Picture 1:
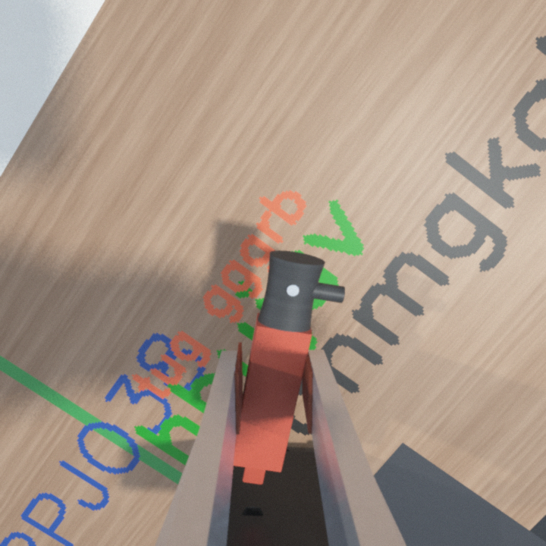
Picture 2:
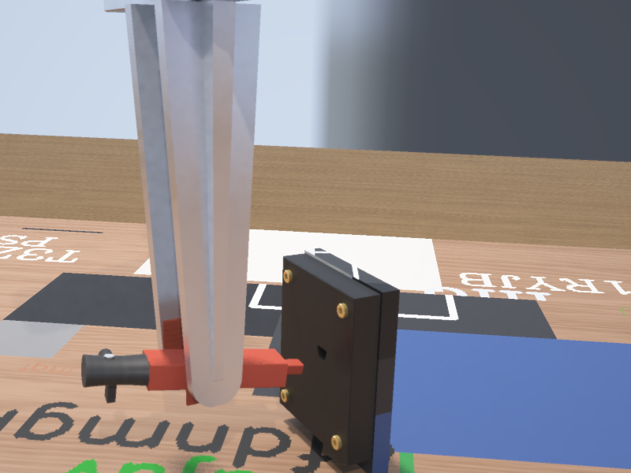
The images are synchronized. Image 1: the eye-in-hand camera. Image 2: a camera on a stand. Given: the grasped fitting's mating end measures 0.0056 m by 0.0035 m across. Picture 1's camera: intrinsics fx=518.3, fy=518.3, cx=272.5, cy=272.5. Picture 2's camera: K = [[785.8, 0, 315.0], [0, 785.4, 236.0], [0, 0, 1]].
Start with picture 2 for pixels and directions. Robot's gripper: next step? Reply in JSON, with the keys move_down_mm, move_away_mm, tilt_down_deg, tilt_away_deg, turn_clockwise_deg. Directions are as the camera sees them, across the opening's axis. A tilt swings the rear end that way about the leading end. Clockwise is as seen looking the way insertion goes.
{"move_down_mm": -2.9, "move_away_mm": -1.0, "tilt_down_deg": 10, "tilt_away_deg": -4, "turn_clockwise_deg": 2}
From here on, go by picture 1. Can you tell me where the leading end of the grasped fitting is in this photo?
[252, 478]
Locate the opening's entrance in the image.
[252, 511]
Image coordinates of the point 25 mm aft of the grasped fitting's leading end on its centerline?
[268, 402]
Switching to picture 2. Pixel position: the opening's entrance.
[321, 353]
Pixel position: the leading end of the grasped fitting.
[300, 367]
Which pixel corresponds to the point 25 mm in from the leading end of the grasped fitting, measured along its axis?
[222, 368]
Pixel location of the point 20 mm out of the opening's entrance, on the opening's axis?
[264, 364]
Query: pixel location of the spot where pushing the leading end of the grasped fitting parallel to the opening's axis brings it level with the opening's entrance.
[322, 362]
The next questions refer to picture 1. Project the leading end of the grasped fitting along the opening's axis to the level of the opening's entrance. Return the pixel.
[252, 503]
